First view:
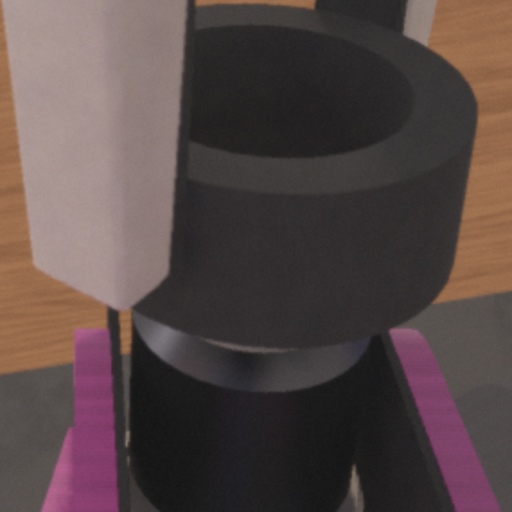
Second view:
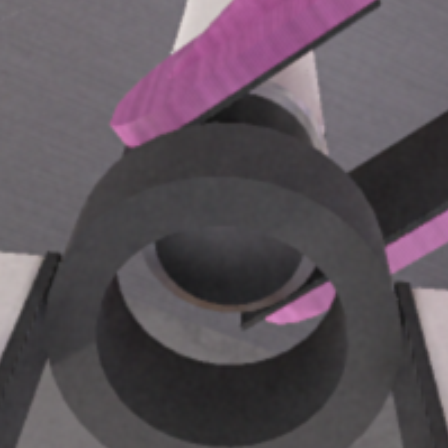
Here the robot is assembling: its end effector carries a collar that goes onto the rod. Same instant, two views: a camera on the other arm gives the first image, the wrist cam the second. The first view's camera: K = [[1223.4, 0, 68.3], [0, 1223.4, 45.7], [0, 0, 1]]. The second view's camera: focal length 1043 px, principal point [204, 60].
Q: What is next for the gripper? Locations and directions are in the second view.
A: It's lined up and straight, so push it straight on.
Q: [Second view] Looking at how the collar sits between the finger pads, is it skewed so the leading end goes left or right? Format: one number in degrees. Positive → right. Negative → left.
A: 0
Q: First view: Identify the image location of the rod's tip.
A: [251, 290]
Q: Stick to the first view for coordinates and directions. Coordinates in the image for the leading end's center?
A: [257, 226]
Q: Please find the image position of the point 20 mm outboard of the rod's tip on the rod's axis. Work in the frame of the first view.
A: [269, 66]
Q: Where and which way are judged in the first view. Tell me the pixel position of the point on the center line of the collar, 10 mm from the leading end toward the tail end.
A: [266, 114]
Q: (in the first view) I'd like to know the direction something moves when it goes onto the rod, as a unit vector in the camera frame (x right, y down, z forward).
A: [0.00, 0.90, 0.44]
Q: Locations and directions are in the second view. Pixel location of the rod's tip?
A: [229, 238]
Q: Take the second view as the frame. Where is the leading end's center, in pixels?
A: [227, 267]
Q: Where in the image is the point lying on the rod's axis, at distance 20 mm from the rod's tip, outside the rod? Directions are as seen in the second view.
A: [220, 350]
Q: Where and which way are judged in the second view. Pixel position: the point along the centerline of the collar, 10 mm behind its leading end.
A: [222, 324]
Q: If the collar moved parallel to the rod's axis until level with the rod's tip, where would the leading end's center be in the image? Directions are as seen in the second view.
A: [229, 238]
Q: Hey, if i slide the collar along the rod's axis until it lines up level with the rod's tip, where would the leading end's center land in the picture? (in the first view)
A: [251, 290]
